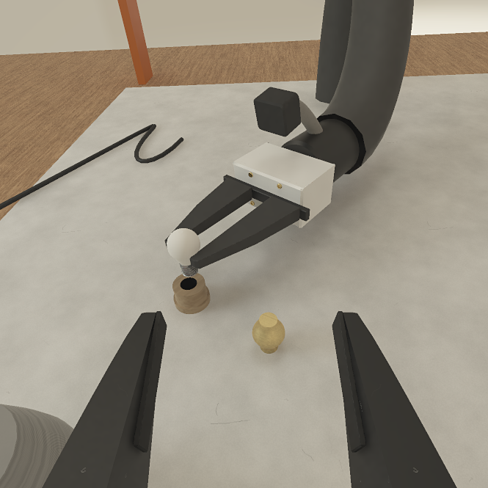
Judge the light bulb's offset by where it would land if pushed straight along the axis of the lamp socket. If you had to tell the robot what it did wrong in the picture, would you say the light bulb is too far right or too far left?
I'd say it's too far right.
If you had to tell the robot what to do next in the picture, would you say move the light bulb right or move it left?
I'd say move it left.
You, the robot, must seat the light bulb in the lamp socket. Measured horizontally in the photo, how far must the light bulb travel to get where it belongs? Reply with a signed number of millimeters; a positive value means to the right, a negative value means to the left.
-3.7 mm
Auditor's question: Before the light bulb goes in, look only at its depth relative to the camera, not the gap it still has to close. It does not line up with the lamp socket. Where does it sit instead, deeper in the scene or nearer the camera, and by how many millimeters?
Deeper in the scene, 1.8 mm
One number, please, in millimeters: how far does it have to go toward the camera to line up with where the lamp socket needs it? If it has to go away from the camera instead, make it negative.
+1.8 mm
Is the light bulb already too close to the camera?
No
